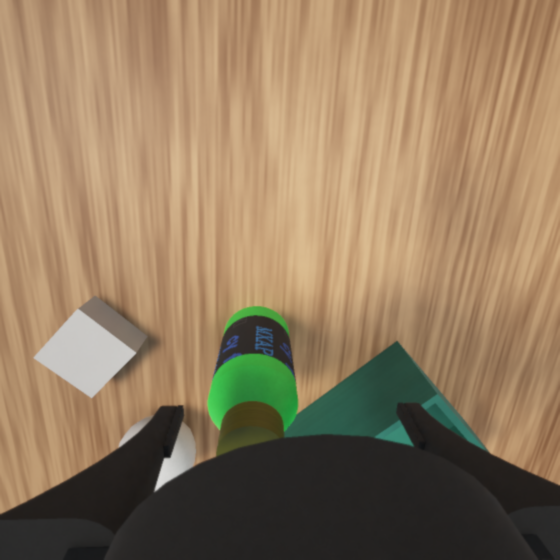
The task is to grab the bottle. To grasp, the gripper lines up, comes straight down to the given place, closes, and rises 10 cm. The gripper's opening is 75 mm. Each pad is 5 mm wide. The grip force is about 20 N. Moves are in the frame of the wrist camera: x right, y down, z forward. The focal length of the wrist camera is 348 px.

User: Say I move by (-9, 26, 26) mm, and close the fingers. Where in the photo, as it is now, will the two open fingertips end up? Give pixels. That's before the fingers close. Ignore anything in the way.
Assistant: (179, 447) and (355, 445)

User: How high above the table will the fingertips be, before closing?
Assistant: 95 mm

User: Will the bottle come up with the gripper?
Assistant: Yes

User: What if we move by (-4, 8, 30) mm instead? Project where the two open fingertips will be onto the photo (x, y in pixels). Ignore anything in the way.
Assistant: (193, 403) and (363, 401)

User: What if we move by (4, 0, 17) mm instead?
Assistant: (205, 393) and (391, 391)

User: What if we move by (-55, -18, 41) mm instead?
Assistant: (91, 338) and (252, 337)

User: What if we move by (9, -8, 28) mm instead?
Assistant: (223, 367) and (396, 366)
